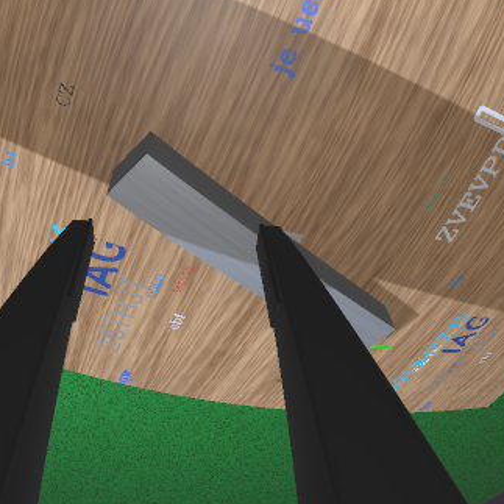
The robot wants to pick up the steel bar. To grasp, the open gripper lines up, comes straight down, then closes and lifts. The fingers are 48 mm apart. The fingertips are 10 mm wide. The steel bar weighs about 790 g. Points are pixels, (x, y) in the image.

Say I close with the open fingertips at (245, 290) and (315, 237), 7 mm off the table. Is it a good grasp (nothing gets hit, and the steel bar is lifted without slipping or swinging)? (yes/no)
yes
